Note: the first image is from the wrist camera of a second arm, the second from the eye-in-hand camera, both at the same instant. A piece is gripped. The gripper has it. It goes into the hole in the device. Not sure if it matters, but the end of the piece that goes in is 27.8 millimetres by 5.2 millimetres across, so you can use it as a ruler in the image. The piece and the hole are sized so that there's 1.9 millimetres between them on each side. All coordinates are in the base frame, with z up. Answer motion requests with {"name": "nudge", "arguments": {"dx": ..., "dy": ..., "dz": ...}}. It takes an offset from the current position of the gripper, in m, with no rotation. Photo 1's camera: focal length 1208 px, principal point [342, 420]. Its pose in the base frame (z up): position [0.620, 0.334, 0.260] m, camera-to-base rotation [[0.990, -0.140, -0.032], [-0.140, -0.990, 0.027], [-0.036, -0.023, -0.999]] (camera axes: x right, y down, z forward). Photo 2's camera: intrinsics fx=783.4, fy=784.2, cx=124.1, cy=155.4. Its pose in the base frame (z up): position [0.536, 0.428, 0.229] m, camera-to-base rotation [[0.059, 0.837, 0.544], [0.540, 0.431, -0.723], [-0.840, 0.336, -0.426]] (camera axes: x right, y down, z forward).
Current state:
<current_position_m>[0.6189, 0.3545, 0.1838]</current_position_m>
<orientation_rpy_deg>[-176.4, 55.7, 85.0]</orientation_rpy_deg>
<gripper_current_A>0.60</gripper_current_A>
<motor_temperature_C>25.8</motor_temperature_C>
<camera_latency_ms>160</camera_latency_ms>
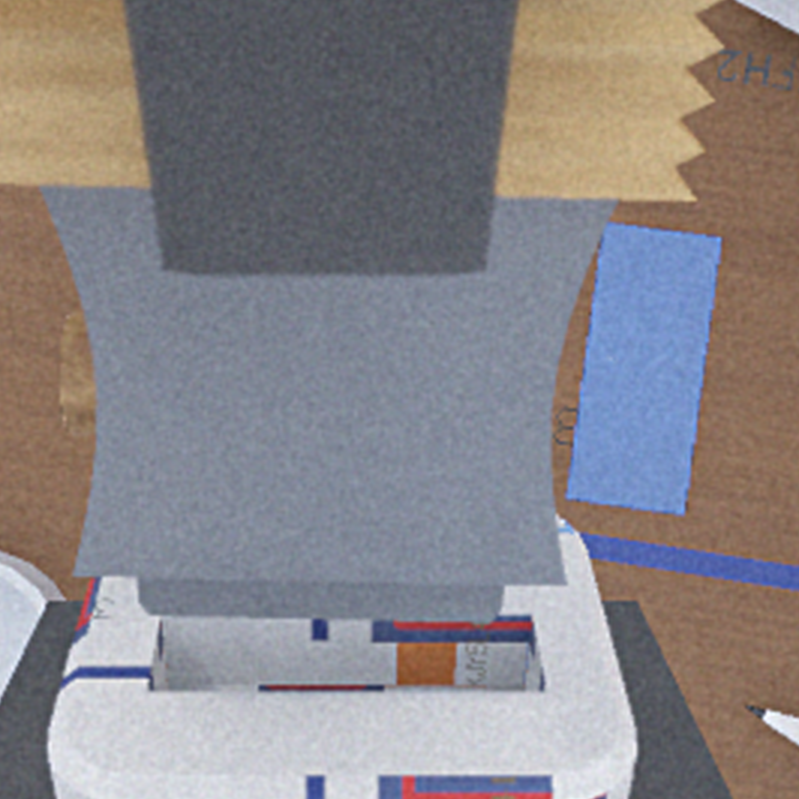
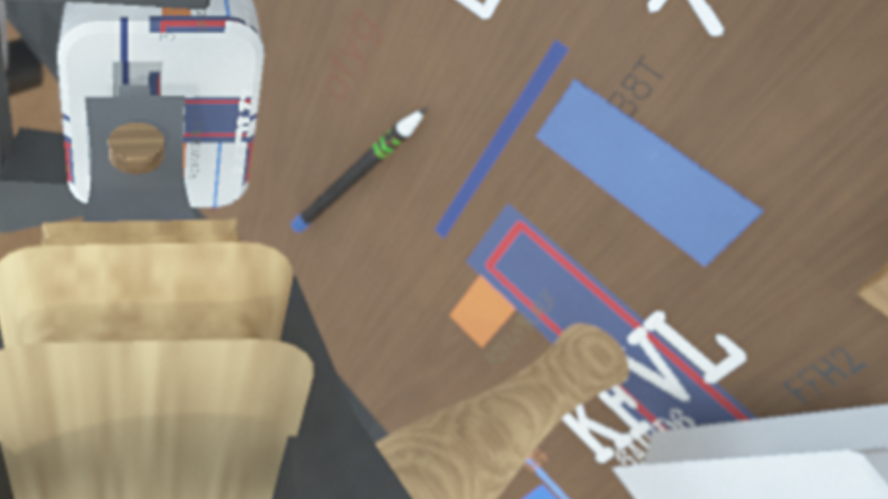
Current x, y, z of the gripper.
[0.6189, 0.3545, 0.1838]
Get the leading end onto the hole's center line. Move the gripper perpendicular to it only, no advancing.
{"name": "nudge", "arguments": {"dx": 0.0021, "dy": 0.0000, "dz": -0.0005}}
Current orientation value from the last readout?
[-176.4, 55.7, 85.0]
